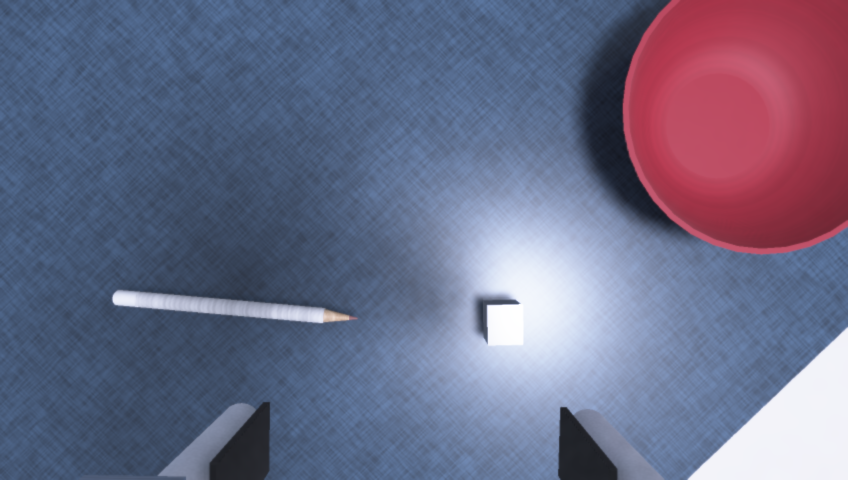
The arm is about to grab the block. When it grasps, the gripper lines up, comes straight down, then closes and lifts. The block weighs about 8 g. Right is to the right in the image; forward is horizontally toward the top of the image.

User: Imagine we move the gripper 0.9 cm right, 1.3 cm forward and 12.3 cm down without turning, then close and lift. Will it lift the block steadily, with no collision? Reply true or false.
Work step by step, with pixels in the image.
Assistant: Open fingertips: (350, 321) and (511, 324)
Their height above the table: 0.6 cm
Way in: a finger hits the block at (515, 344).
Answer: false

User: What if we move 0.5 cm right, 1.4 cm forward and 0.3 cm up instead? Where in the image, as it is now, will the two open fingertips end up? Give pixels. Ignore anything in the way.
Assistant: (281, 399) and (576, 404)
